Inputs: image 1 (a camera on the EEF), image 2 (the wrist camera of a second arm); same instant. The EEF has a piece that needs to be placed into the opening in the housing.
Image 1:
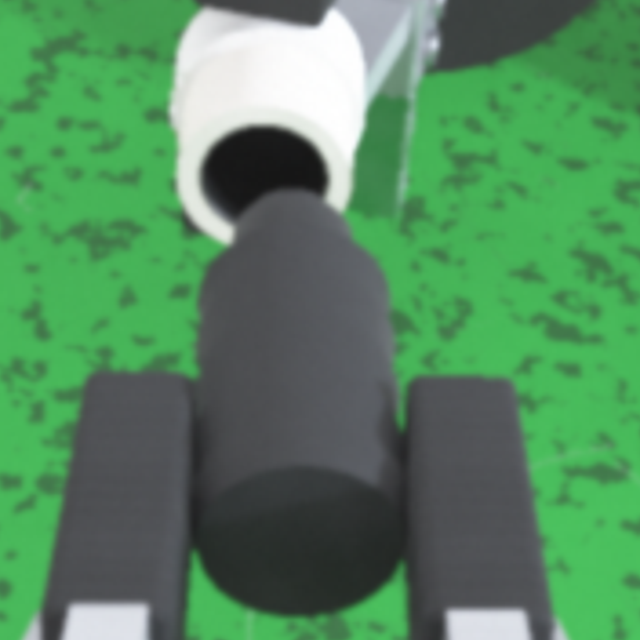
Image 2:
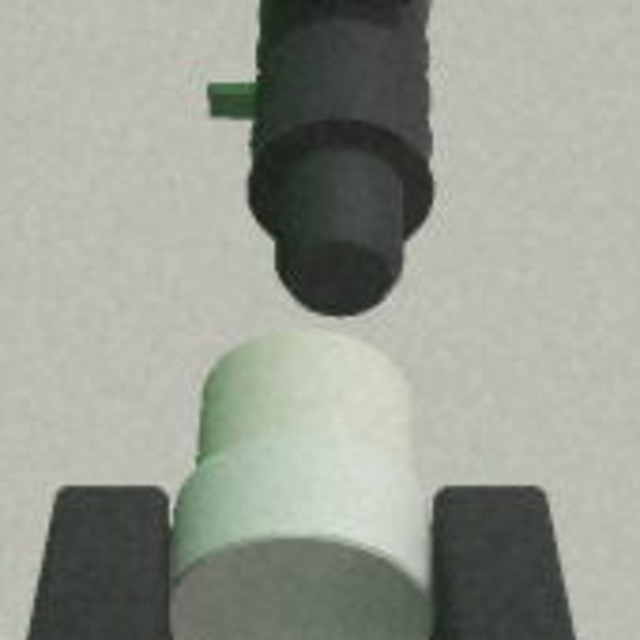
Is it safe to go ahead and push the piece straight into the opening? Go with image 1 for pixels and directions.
Not yet. Shift the piece 3 mm left and 3 mm away from the camera. Then slide it straight in.
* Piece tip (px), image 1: [291, 231]
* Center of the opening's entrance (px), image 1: [264, 179]
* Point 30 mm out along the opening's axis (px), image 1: [256, 356]
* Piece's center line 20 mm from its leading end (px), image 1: [295, 356]
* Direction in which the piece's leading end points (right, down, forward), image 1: [-0.02, -0.57, 0.82]
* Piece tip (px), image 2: [338, 279]
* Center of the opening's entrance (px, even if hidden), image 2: [305, 404]
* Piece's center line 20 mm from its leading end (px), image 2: [341, 140]
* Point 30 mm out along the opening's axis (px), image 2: [312, 188]
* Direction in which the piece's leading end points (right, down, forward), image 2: [-0.03, 0.73, -0.68]
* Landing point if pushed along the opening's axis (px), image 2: [337, 382]
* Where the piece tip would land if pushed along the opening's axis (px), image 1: [293, 159]
